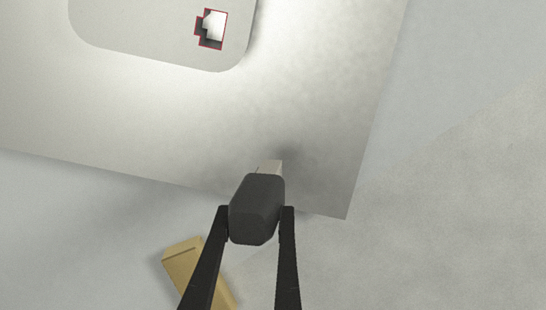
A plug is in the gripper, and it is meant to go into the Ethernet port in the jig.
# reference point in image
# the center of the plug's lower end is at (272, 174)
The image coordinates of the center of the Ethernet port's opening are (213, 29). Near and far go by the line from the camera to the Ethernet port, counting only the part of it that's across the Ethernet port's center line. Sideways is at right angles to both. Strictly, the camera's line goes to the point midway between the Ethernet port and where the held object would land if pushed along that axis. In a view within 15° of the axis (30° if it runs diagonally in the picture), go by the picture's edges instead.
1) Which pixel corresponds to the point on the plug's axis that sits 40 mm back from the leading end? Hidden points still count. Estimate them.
(247, 227)
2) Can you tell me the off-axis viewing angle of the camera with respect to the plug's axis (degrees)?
26°
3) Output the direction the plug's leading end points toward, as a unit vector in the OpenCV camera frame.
[0.18, -0.39, 0.90]
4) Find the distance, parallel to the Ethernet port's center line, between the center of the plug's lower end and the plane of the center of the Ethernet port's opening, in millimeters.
Unclear from nearly end-on: roughly 0 to 10 mm. A look from the side would settle it.
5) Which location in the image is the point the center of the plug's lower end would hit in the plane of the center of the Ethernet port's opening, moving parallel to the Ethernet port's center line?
(273, 166)
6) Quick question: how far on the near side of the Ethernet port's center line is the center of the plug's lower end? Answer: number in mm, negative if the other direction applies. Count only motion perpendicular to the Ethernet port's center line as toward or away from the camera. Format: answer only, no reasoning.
-39.9
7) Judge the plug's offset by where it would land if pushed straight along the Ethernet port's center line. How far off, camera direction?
39.9 mm too far from the camera.
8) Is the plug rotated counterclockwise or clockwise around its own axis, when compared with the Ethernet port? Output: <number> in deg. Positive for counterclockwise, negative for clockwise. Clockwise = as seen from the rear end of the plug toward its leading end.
12
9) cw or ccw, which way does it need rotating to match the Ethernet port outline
cw
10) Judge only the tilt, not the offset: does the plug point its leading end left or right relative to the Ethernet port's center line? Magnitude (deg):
Right, 7°
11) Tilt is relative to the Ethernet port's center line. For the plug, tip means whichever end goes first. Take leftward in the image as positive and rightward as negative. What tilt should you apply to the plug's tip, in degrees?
7°
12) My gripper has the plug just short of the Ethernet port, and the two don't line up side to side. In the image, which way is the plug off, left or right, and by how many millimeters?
Right, 37.1 mm
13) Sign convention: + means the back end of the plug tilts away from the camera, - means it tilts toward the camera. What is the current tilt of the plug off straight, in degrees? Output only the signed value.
+5
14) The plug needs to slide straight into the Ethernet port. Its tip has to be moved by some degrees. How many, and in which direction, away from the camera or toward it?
5 degrees, away from the camera.
